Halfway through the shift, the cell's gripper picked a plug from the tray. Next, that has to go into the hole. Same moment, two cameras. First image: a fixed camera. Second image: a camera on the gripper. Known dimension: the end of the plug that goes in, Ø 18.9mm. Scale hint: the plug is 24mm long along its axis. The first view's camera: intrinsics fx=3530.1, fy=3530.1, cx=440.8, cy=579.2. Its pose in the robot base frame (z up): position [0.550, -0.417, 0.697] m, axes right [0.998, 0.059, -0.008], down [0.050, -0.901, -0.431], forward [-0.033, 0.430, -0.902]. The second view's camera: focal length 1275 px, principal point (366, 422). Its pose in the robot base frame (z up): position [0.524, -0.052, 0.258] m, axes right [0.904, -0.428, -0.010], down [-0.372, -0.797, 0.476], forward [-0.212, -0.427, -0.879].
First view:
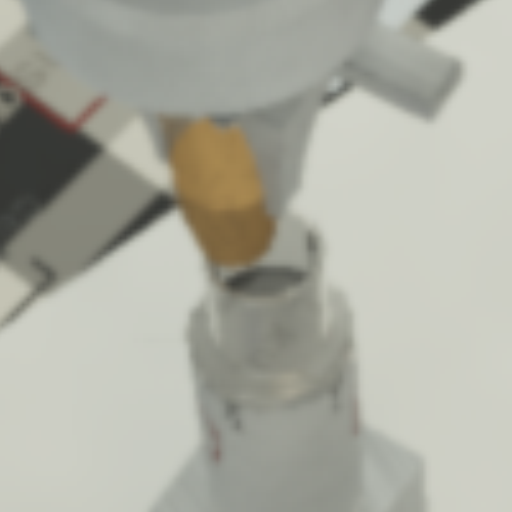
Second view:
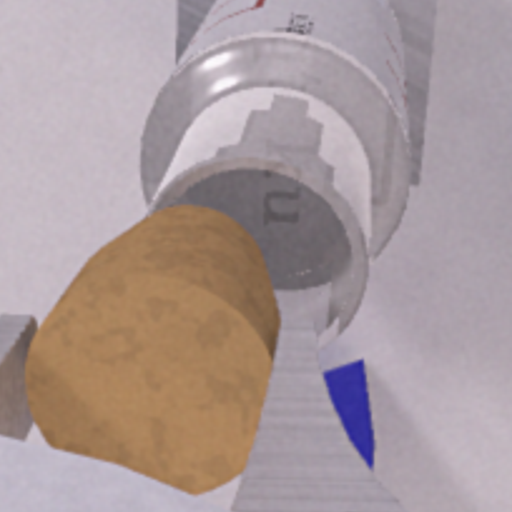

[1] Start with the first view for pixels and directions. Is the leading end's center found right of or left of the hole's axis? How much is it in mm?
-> 5 mm left
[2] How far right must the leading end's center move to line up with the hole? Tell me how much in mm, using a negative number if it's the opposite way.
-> 5
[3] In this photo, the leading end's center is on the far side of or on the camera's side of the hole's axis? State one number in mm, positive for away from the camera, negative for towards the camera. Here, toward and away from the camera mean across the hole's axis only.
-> 3
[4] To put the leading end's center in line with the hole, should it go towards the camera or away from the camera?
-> towards
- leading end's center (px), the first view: (234, 233)
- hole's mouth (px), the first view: (262, 251)
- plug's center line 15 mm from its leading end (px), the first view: (229, 190)
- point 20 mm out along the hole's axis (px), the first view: (256, 193)
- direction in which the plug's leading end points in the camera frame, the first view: [0.01, 0.43, 0.90]
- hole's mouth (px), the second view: (252, 266)
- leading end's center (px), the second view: (192, 276)
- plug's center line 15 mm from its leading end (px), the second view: (169, 342)
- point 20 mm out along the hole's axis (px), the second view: (231, 354)
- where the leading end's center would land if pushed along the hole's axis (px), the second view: (195, 268)
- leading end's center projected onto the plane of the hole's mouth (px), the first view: (235, 239)
